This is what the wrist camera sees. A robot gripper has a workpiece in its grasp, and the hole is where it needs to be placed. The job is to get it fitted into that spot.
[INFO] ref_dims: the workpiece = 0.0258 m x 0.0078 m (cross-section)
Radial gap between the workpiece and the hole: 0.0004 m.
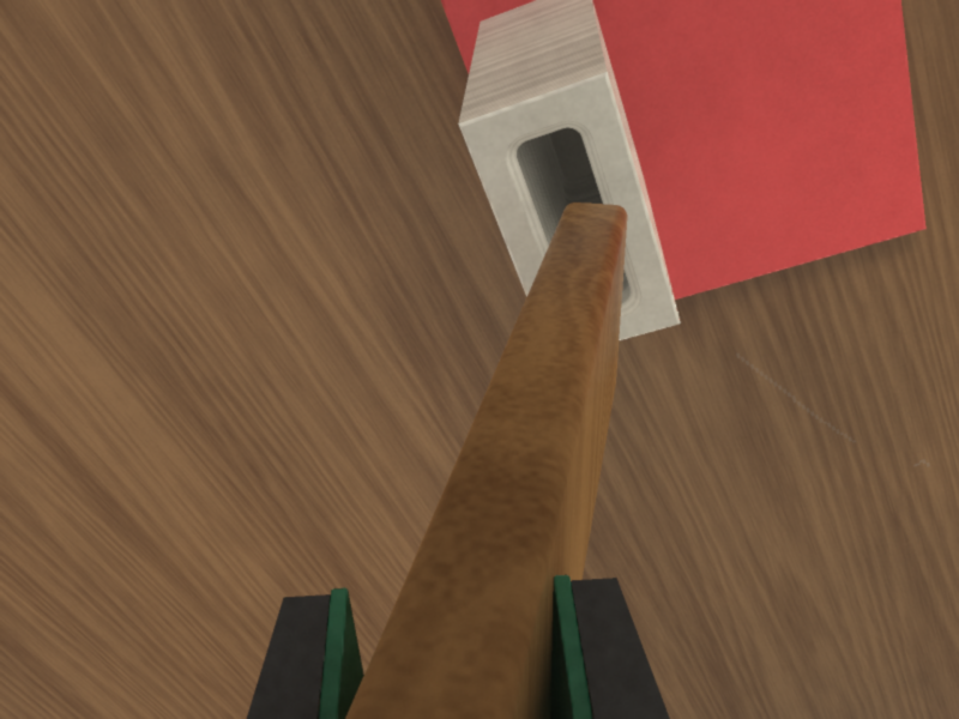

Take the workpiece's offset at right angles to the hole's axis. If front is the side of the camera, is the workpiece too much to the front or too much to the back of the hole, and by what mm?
Too much to the back, 6.3 mm.
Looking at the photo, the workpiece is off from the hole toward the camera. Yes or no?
No
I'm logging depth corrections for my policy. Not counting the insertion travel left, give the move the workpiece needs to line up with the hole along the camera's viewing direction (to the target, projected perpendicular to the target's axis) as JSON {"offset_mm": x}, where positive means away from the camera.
{"offset_mm": -6.3}
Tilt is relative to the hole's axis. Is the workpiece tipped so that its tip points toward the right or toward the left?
Its tip points toward the right.
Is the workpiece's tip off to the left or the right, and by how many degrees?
The right, 8.4°
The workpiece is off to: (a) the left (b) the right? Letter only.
b
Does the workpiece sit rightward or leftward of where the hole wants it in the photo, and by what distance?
Rightward, 1.1 mm
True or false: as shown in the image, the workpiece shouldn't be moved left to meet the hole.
False
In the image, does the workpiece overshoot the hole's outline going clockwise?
Yes.
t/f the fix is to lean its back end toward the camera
false
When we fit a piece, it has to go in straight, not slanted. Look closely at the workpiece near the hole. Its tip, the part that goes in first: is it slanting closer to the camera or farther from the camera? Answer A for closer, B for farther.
B
